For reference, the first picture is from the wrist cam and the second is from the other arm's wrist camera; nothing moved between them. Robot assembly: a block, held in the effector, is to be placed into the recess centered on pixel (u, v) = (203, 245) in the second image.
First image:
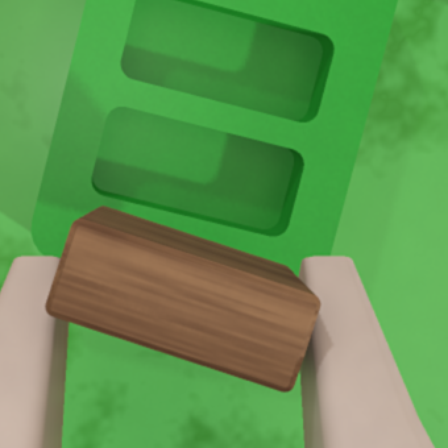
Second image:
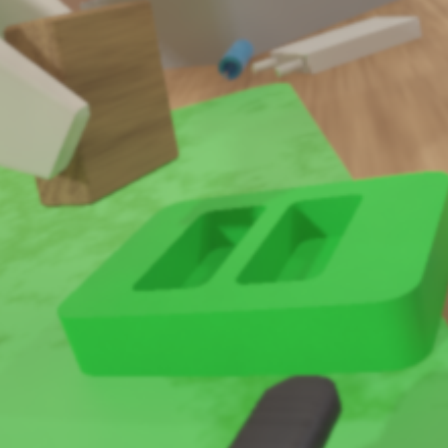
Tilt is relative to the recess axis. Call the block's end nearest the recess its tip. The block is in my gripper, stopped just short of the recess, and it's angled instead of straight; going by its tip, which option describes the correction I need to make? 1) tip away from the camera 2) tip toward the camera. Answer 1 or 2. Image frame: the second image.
1
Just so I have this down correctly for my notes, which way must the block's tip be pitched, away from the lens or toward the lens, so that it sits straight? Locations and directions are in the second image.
Away
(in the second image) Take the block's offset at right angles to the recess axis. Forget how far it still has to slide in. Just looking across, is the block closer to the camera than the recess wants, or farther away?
farther away
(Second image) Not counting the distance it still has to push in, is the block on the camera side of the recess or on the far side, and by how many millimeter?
On the far side, 7.5 mm.
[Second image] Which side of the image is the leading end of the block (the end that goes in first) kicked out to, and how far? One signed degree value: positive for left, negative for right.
5°
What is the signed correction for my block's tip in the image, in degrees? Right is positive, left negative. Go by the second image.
5°
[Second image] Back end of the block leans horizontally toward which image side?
Right
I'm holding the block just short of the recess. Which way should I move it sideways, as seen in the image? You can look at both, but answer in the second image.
Right.
